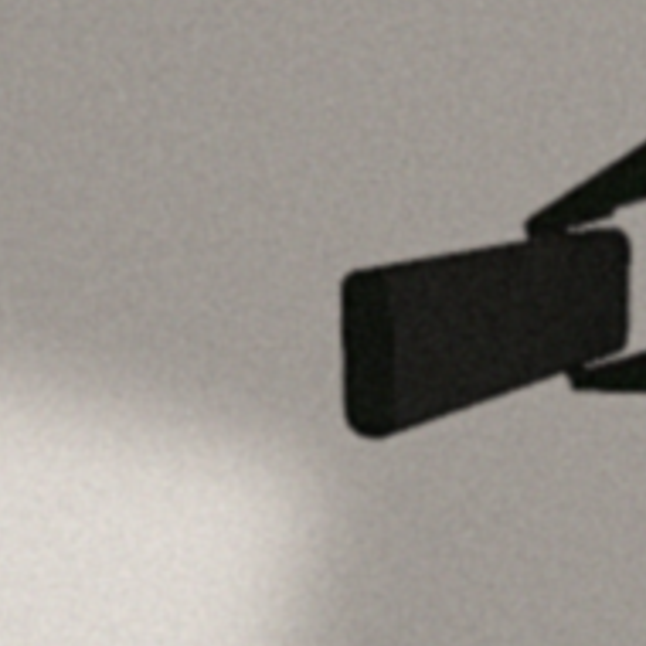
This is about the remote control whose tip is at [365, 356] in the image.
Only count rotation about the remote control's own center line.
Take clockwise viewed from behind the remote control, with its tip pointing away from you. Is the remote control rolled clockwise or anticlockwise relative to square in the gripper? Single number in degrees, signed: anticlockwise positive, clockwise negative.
19
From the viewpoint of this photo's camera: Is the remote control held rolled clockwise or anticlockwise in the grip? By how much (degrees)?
19 degrees clockwise
